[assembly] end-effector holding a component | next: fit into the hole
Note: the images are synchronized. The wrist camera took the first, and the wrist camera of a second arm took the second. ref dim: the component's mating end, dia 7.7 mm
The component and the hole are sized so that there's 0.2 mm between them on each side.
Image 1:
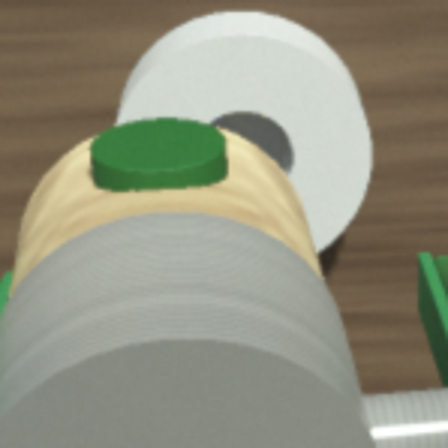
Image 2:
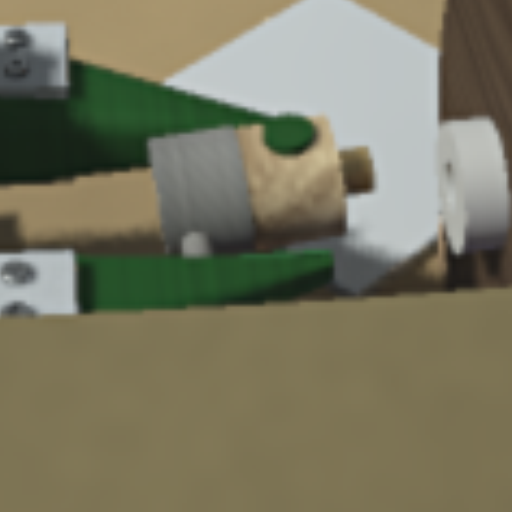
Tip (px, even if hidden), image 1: (165, 214)
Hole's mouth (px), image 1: (243, 159)
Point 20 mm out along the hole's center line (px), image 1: (248, 268)
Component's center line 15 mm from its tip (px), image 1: (170, 320)
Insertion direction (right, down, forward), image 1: [-0.13, -0.39, 0.91]
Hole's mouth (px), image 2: (450, 187)
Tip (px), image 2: (370, 168)
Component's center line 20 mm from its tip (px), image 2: (246, 189)
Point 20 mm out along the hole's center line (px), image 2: (324, 201)
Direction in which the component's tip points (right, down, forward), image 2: [0.98, -0.15, 0.16]
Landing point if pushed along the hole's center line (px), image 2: (442, 160)
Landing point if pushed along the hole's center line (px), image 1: (171, 155)

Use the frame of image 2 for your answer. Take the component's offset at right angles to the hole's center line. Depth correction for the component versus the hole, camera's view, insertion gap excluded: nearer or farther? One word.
nearer

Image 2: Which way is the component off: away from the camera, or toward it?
away

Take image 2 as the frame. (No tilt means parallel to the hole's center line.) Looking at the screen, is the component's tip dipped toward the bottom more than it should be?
No

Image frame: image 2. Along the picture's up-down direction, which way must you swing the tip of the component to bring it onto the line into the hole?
Downward

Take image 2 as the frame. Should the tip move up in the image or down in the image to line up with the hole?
Down

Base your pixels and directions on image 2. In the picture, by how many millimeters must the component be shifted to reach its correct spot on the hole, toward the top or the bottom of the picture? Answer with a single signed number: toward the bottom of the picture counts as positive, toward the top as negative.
+4.4 mm

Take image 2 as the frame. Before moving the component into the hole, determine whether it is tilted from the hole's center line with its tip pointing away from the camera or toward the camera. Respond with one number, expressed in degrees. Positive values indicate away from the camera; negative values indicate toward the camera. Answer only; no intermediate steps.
1

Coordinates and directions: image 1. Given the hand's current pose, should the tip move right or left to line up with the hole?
Right

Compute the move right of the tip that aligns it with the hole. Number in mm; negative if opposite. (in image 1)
5.8
